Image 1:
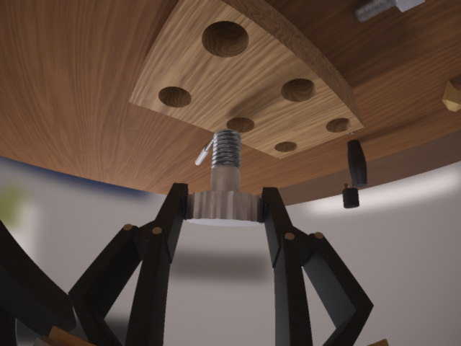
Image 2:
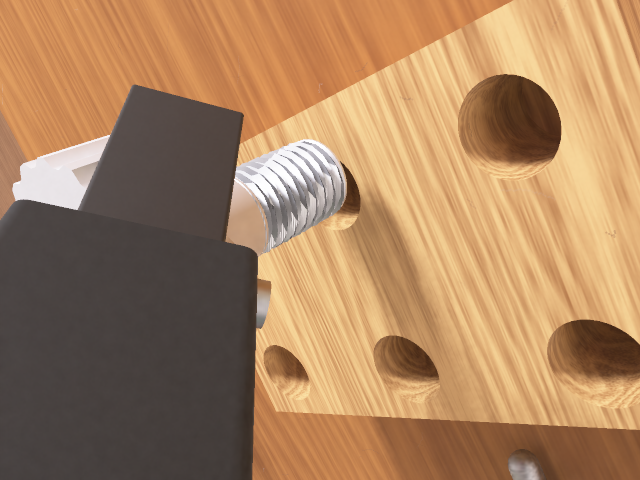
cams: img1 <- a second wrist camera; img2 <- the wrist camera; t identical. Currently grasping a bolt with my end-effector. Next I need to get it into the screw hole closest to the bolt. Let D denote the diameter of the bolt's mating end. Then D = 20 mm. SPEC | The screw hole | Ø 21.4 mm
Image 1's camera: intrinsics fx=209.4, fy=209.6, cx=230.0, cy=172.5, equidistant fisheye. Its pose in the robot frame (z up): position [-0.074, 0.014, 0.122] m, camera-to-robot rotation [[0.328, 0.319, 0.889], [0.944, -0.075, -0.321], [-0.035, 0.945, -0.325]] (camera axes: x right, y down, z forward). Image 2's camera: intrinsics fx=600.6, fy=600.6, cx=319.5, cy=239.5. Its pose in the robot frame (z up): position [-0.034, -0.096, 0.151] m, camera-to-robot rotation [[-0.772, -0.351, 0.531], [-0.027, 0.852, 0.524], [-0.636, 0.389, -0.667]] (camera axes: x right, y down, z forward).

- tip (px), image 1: (227, 135)
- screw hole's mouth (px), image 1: (240, 125)
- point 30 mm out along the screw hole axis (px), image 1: (240, 163)
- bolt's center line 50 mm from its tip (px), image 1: (224, 204)
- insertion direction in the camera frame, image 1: [0.04, -0.94, 0.33]
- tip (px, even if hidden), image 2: (316, 177)
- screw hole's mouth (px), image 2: (327, 192)
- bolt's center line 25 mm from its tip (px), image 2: (242, 214)
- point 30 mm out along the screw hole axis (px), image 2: (245, 236)
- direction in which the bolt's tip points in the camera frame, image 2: [0.64, -0.39, 0.67]
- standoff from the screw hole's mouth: 8.8 mm
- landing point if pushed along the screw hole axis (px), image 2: (339, 166)
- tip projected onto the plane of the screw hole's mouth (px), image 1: (228, 124)

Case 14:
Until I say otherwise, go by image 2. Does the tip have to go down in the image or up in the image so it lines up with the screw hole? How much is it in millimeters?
down, 4.6 mm

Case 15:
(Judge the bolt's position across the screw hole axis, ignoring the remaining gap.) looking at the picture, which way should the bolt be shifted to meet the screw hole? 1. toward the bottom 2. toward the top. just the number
1

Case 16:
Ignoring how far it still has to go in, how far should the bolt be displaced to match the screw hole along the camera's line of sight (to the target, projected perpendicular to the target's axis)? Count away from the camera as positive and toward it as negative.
+8.0 mm

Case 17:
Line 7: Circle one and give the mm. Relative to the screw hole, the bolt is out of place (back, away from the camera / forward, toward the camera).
Forward, toward the camera, 8.0 mm
